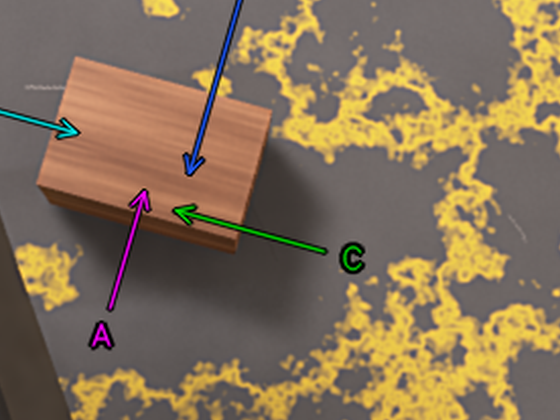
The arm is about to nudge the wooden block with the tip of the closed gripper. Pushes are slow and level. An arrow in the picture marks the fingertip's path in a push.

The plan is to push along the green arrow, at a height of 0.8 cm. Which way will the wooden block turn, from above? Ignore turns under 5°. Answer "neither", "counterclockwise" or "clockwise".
clockwise
